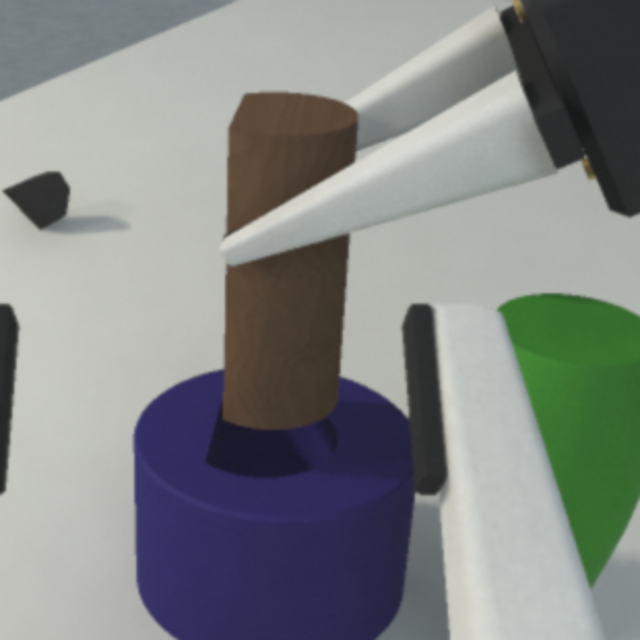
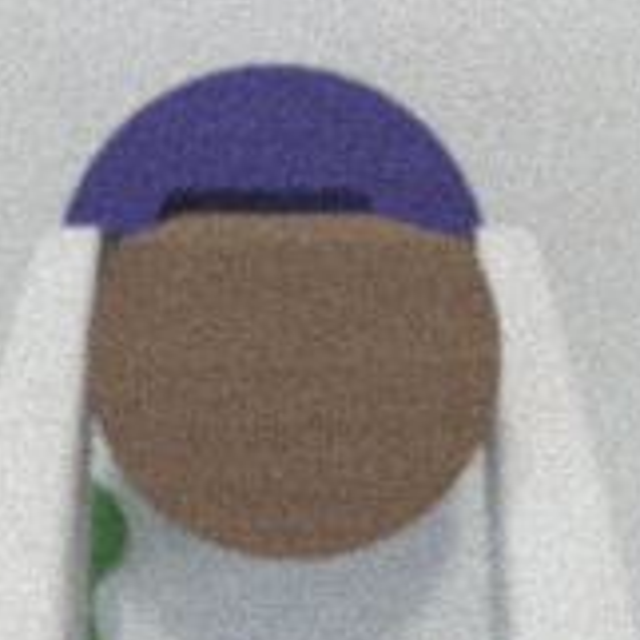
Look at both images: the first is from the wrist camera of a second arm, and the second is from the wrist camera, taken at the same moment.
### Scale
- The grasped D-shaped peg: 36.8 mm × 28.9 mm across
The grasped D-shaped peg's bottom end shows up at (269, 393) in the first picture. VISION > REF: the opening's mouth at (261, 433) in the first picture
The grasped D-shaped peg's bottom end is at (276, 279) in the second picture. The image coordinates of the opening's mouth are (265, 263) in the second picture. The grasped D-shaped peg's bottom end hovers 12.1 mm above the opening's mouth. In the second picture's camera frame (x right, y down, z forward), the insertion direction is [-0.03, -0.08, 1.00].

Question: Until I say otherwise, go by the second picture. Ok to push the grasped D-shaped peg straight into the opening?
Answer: Yes. It's lined up and straight, so guide it straight in.
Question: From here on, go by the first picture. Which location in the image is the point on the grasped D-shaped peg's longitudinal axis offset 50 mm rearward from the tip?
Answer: (276, 218)
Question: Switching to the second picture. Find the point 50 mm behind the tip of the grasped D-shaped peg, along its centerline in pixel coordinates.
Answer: (286, 320)
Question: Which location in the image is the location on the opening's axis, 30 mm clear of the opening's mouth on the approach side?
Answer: (267, 280)
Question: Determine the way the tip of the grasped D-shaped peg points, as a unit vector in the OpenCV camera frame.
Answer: [-0.03, -0.07, 1.00]
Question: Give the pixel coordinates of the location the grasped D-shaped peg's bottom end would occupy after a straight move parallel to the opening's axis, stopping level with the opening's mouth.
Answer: (275, 272)
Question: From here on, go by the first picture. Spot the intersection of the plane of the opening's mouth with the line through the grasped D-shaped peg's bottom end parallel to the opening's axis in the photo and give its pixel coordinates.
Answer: (267, 431)
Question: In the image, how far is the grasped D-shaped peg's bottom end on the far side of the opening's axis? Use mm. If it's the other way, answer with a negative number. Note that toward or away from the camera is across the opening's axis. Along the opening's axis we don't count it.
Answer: 1.4
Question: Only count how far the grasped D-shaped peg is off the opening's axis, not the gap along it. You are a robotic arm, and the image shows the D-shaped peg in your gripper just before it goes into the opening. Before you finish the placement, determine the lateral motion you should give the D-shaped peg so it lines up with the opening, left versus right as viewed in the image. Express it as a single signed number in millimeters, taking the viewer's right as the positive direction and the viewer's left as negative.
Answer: -1.8 mm
